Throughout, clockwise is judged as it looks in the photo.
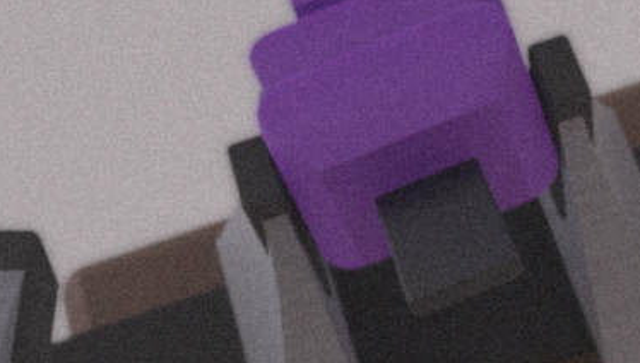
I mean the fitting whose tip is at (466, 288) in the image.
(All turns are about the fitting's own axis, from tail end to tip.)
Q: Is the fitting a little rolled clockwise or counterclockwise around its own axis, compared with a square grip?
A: counterclockwise

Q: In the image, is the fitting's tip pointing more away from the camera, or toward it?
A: toward
